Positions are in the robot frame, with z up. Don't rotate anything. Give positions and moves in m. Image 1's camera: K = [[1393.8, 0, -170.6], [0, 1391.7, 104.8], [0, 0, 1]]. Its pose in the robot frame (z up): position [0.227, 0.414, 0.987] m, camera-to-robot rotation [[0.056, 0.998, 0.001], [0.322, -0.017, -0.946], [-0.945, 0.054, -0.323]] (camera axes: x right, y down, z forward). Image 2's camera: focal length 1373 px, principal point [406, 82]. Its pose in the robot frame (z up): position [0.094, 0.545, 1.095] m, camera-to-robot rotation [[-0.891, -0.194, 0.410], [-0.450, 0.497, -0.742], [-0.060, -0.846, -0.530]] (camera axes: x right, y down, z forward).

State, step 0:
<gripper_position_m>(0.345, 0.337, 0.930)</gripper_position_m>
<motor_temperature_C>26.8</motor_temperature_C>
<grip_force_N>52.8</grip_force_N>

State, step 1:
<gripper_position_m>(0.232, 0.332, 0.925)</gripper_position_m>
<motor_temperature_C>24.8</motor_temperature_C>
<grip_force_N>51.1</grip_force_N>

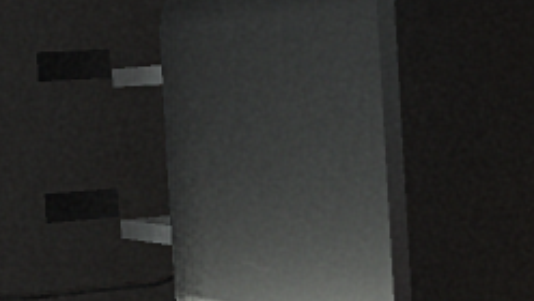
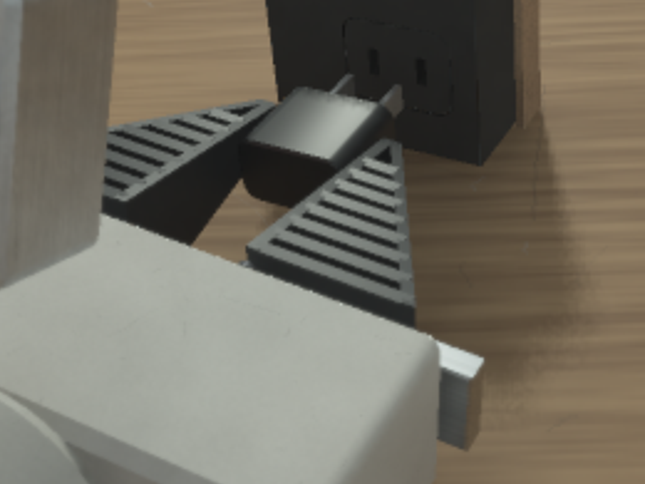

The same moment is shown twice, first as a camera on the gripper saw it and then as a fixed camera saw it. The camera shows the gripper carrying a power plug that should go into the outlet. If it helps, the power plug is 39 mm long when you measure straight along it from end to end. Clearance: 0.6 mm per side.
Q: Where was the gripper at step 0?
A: (0.345, 0.337, 0.930)

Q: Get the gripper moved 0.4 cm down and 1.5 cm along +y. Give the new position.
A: (0.232, 0.347, 0.921)
